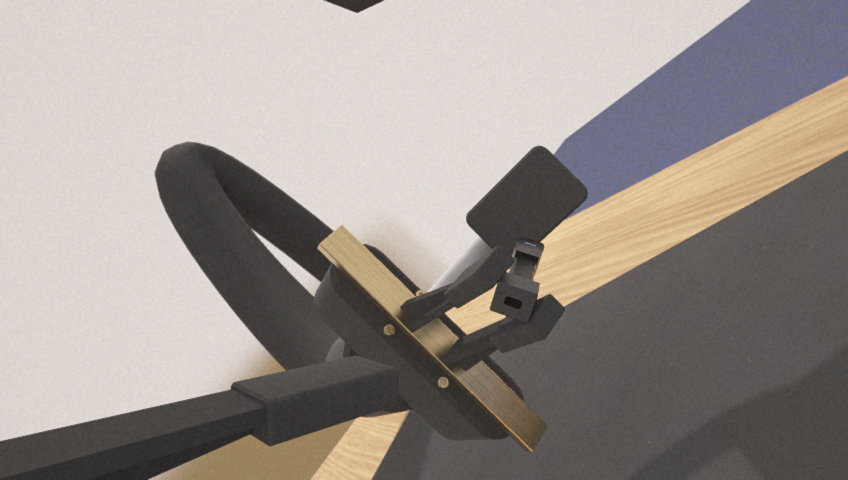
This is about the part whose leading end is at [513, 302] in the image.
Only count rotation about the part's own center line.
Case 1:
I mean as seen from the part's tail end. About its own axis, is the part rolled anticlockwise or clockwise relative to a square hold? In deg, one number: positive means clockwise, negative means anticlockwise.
28
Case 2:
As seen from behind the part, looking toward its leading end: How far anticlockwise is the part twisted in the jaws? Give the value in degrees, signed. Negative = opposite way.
-28
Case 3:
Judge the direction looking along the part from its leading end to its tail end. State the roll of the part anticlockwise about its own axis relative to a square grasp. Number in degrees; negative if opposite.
28
